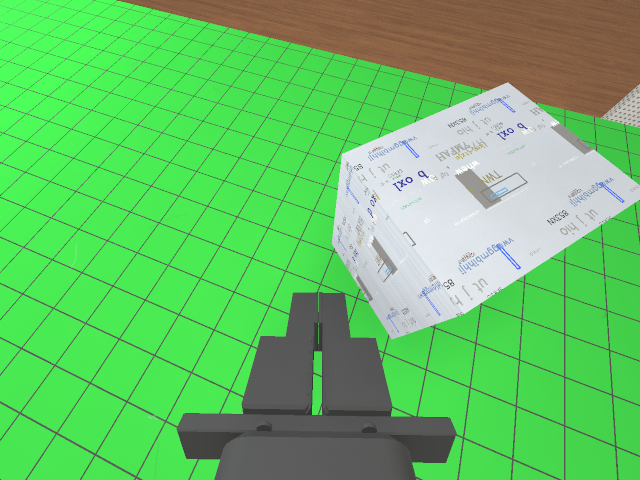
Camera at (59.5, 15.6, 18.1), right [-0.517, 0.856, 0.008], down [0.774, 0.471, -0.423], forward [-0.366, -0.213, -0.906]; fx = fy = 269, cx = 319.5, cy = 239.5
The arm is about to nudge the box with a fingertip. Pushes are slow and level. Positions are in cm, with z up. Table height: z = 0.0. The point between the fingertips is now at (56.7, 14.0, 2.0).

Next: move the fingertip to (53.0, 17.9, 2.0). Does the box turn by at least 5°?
Yes.

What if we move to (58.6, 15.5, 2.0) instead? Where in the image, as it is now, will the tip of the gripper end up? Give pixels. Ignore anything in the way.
(324, 349)
